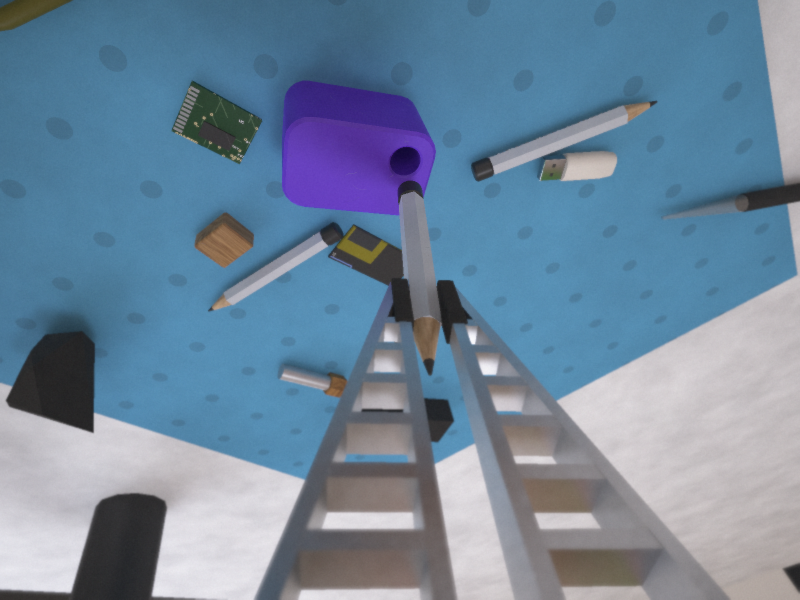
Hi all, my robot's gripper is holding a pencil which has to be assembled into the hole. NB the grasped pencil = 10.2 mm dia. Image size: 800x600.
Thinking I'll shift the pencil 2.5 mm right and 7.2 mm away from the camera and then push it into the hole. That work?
No. That move goes the wrong way. Swing the pencil's rear end 7° right and 5° away from the camera, pivoting on its leading end. Shift the pencil 2.5 mm right and 7.2 mm towards the camera. Then push it straight in.
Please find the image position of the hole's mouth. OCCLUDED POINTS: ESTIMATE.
(405, 162)
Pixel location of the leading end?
(409, 190)
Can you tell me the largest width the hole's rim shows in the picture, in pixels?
31 px
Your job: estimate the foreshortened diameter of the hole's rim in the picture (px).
28 px
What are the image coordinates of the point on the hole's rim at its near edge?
(400, 149)
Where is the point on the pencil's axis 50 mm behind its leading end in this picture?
(418, 266)
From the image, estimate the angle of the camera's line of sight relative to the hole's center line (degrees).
30°
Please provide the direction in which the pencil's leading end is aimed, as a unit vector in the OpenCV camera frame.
[-0.03, -0.68, 0.73]
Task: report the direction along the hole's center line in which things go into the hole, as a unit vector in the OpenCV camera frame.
[-0.17, -0.70, 0.70]
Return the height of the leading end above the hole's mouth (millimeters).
9.3 mm
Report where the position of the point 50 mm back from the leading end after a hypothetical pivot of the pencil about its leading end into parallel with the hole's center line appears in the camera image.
(438, 269)
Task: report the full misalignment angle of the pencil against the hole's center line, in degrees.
8°
